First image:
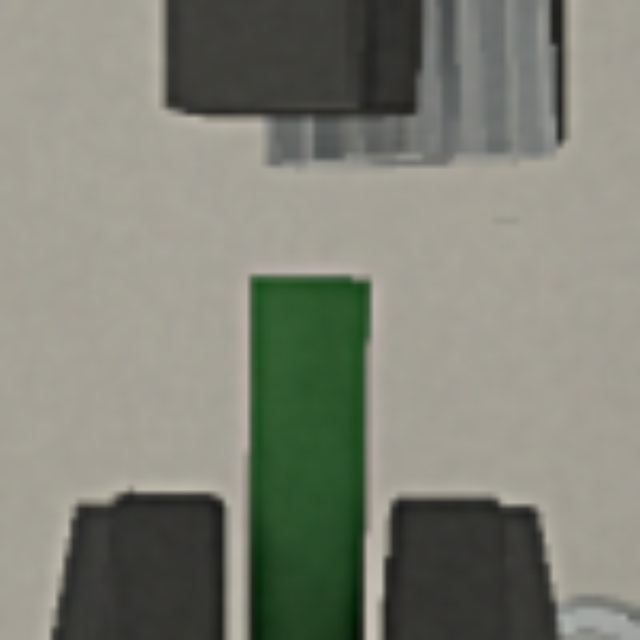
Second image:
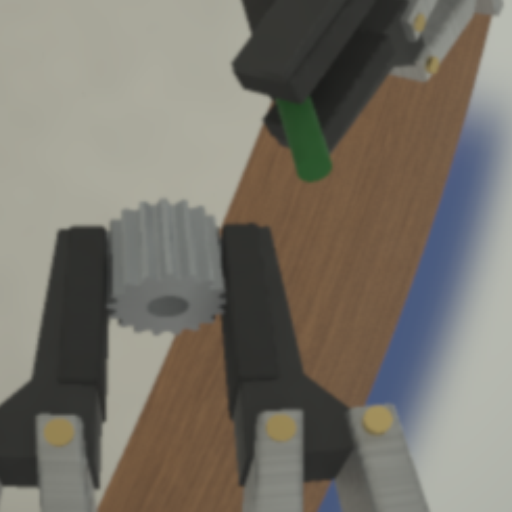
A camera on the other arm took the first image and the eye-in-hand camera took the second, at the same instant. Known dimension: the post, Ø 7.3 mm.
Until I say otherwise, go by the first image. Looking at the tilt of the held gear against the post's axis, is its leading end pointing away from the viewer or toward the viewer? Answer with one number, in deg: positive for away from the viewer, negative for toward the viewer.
-2
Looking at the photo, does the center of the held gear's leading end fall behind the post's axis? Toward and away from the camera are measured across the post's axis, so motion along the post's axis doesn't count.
Yes
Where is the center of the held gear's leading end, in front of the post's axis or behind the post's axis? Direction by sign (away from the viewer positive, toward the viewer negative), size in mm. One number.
30.9
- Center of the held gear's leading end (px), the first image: (411, 161)
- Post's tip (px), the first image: (310, 277)
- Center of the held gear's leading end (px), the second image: (162, 234)
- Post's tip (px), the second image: (314, 169)
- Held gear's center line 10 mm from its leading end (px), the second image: (165, 277)
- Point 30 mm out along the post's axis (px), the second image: (351, 294)
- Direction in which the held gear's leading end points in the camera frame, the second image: [-0.05, -0.68, 0.73]
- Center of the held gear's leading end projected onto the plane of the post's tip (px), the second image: (159, 203)
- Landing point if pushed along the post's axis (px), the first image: (409, 265)
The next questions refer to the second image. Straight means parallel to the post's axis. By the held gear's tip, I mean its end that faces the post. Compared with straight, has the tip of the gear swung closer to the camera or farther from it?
closer
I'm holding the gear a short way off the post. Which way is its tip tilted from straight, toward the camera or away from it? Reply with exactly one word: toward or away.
toward
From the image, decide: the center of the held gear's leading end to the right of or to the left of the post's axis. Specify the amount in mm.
Left, 31.6 mm
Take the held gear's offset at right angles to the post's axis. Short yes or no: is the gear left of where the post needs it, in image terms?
Yes
